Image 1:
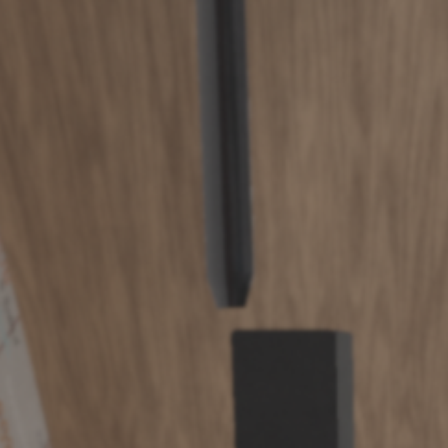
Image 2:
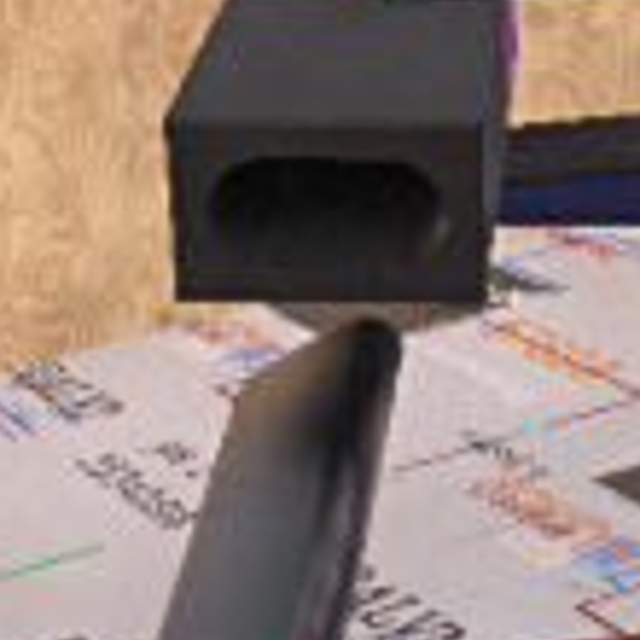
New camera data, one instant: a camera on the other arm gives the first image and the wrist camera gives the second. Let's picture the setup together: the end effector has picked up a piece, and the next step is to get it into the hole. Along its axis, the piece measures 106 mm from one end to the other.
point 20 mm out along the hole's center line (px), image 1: (292, 162)
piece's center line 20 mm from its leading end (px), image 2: (292, 476)
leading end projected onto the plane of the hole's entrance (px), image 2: (329, 336)
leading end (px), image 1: (231, 308)
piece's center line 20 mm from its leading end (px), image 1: (225, 139)
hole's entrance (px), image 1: (297, 330)
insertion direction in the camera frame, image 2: [-0.03, -0.44, 0.90]

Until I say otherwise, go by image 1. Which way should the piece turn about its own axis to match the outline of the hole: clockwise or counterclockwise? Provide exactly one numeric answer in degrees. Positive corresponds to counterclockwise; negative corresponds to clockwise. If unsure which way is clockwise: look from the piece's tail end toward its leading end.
-28

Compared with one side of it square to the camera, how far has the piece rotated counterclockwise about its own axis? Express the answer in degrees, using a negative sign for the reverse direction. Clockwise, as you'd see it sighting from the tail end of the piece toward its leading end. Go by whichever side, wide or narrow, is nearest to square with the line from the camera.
16
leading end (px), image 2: (325, 351)

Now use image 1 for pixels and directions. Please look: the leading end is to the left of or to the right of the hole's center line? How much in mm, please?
8 mm left
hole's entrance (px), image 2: (326, 214)
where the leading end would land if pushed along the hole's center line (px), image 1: (232, 330)

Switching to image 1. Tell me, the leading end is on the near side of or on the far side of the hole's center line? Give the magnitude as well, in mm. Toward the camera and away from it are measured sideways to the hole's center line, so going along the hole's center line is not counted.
2 mm to the far side

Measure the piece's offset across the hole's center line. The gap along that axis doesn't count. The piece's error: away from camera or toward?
Away from the camera.

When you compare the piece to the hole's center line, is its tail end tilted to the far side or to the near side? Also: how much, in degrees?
0°
